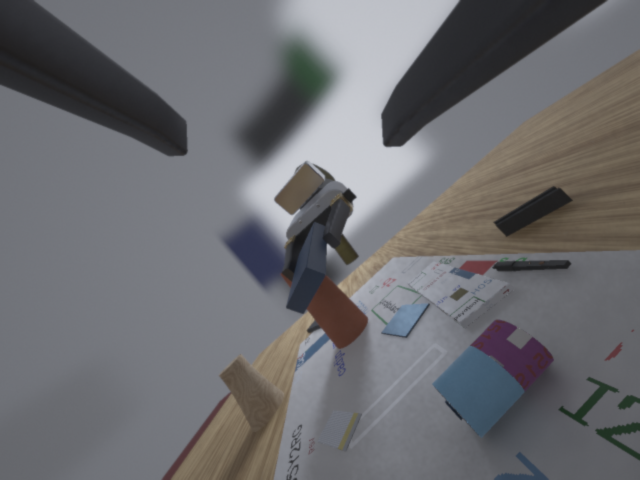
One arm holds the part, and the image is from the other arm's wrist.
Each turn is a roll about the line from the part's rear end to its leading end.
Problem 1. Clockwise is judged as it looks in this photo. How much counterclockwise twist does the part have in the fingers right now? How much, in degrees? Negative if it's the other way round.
22

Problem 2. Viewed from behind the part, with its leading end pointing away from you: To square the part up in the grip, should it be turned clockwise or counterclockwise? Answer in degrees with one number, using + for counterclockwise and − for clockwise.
22

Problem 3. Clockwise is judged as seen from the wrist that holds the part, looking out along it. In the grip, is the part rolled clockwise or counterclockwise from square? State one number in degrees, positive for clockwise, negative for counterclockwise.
22

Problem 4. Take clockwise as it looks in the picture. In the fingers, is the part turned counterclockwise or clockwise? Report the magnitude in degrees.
Counterclockwise, 22 degrees
